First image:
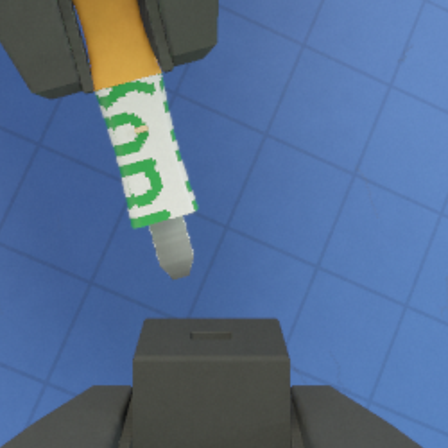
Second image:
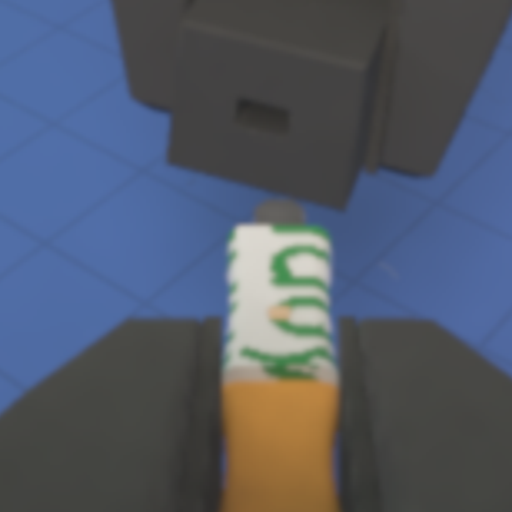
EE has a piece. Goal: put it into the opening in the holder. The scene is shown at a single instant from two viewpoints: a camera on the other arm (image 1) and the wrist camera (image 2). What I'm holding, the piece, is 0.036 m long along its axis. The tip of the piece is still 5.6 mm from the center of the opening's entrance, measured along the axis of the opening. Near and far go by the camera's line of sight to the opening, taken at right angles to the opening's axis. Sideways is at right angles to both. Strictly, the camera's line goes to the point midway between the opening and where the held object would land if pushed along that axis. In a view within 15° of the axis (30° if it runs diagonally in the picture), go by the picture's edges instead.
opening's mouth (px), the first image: (211, 335)
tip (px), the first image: (181, 276)
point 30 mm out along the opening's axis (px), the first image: (211, 64)
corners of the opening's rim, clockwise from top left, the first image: (190, 331), (232, 331), (232, 339), (190, 339)
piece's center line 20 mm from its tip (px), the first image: (135, 109)
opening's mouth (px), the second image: (262, 118)
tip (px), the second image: (279, 204)
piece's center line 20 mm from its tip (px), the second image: (279, 370)
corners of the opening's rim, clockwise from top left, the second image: (237, 97), (290, 111), (286, 139), (234, 125)
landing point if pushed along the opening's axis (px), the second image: (296, 167)
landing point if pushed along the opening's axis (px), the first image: (181, 325)
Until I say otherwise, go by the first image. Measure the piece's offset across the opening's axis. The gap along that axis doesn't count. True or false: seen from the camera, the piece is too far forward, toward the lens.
False
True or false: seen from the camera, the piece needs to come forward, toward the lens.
True
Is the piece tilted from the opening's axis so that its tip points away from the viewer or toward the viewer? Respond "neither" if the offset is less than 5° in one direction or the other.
neither
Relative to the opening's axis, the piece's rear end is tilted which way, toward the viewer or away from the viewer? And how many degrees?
2° toward
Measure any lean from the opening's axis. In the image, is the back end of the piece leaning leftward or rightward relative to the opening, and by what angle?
Leftward, 15°
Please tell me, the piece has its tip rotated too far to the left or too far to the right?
Too far to the right.
